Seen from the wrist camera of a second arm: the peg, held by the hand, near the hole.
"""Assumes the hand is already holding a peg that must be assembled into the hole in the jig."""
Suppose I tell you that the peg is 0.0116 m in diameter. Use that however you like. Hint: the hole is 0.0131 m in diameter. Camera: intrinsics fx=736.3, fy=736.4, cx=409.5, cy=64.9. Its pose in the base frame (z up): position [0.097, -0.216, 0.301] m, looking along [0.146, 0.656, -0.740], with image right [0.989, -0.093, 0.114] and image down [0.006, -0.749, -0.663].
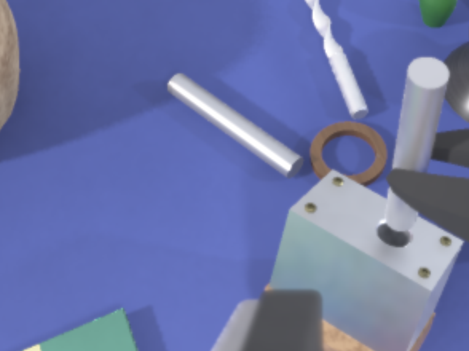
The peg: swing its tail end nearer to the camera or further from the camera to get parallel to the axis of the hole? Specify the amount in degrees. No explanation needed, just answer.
Further, 21°
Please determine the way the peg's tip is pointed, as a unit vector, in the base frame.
[0.01, 0.01, -1.00]
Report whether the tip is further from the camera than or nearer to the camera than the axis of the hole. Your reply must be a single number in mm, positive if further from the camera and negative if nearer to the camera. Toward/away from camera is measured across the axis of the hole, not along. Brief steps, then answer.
Tip at (400, 216), hole at (394, 232)
Gap along the axis ≈ 9.2 mm
Pushed straight in, it lands at (393, 235)
Its miss has a component of 2.7 px nearer to the camera
Scale that way ≈ 1.83 px/mm
Offset = 2.7 / 1.83 = 1.5 mm
Answer: -1.5
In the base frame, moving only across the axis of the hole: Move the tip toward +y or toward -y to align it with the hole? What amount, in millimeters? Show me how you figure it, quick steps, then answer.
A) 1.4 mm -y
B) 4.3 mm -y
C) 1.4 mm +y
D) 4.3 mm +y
Move to the right ≈ -0.1 mm, along [0.92, -0.38, -0.08]
Move further from the camera ≈ 1.5 mm, along [0.33, 0.88, -0.34]
y: -0.1 × -0.38 + 1.5 × 0.88 = 1.4 mm
Answer: C
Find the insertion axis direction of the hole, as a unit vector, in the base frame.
[-0.20, -0.29, -0.94]
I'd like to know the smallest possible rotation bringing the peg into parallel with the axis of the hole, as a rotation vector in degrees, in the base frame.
[-17, 12, 0]
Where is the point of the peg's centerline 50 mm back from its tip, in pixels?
(416, 135)
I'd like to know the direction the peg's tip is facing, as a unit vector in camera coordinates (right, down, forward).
[-0.11, 0.66, 0.75]
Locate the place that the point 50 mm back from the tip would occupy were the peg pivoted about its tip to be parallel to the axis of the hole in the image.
(442, 103)
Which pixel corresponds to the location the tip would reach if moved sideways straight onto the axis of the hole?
(401, 214)
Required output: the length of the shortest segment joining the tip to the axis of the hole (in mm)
1.5 mm
